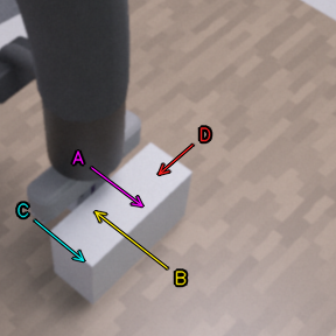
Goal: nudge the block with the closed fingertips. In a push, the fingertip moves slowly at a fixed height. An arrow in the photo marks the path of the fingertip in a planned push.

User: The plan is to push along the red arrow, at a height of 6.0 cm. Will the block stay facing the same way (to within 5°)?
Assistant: Yes
